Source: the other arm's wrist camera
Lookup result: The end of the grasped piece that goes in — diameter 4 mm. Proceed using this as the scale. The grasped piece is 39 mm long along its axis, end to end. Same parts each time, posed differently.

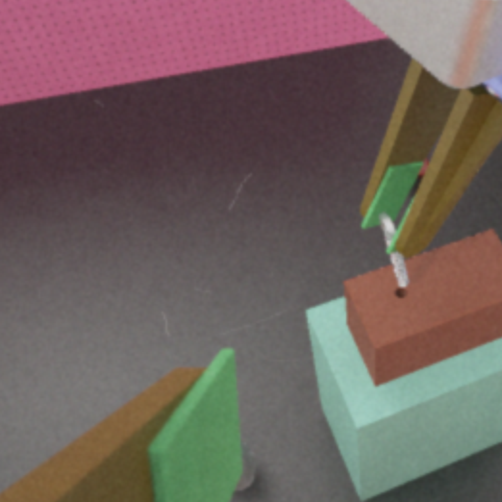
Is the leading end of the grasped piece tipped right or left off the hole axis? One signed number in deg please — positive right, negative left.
10
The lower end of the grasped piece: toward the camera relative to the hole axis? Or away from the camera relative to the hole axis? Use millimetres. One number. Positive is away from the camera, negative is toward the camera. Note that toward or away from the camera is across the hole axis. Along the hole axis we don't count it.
1
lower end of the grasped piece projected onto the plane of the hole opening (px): (403, 290)

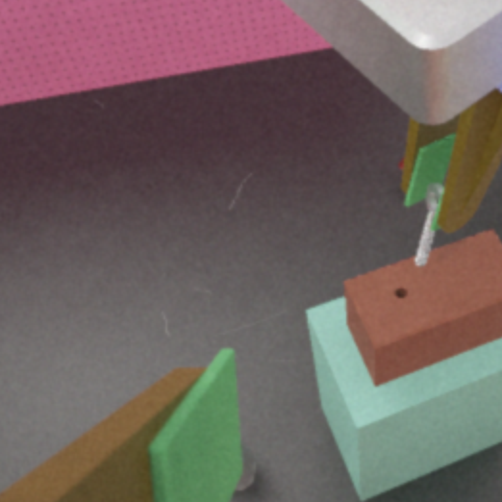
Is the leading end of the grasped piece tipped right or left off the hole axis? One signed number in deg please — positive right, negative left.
-6
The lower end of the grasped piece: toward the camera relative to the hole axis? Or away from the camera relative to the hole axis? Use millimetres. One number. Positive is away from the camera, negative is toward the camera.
6
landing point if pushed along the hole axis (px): (418, 279)

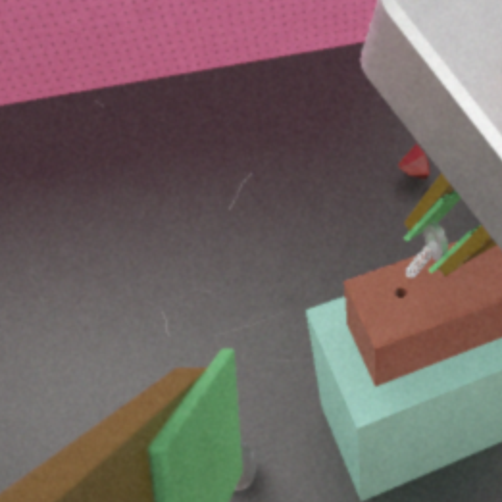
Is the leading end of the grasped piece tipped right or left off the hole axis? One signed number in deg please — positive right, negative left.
-13
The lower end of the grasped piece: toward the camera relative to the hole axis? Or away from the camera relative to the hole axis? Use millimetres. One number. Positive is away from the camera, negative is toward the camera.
1
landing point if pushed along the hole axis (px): (409, 291)

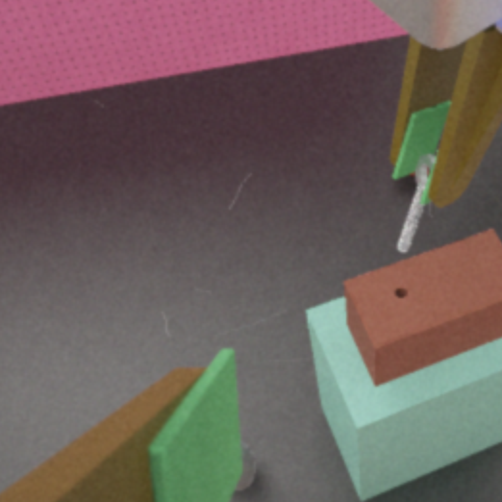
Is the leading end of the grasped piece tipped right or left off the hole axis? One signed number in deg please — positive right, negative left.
-12
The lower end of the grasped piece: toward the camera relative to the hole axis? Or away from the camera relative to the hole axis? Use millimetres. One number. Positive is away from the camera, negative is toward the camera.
2
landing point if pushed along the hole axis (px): (400, 288)

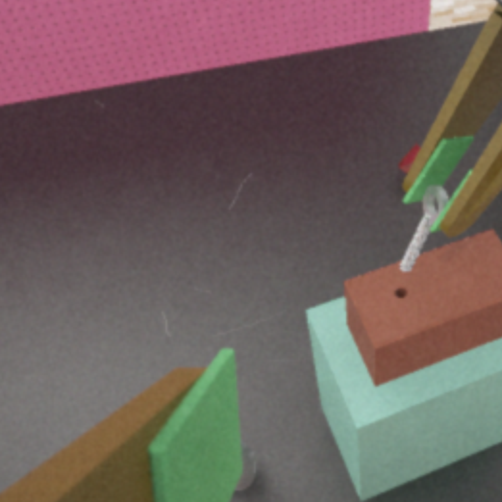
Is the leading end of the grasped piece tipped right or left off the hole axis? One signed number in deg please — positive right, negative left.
-14
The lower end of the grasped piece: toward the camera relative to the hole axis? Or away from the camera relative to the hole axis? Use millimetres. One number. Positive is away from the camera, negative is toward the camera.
-3
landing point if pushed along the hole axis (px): (403, 299)

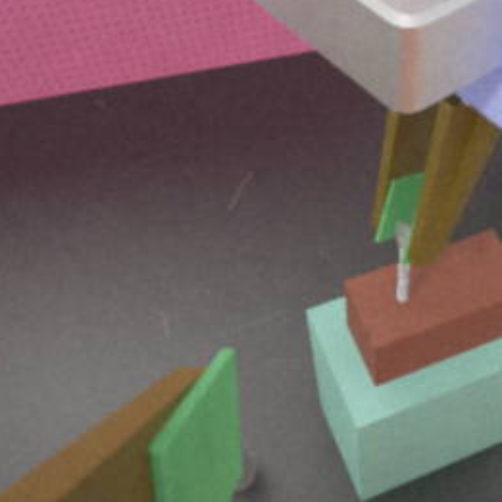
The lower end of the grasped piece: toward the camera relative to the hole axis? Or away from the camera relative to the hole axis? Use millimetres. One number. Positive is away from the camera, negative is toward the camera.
-3
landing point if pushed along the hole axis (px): (402, 299)

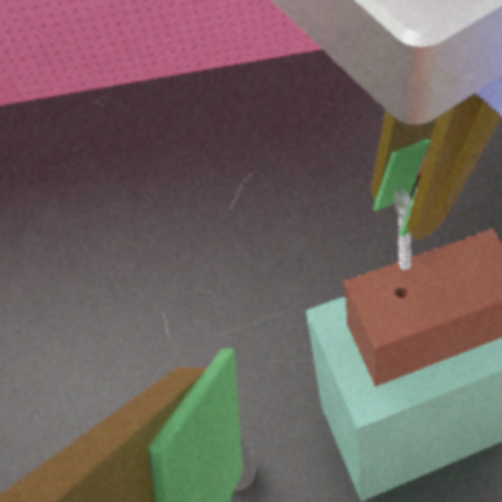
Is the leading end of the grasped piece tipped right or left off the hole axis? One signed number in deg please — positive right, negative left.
2
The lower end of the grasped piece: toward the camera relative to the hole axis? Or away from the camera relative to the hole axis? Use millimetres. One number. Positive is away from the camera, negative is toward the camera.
4
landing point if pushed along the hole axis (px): (403, 282)

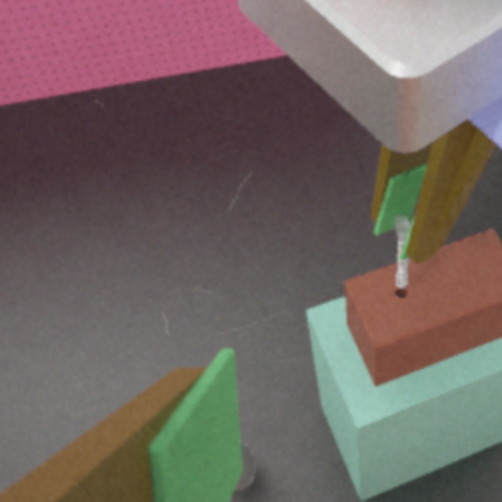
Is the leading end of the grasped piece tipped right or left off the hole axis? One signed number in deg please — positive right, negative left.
0
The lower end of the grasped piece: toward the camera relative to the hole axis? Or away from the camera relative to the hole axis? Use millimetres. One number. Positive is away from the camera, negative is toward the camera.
0
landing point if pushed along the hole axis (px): (400, 292)
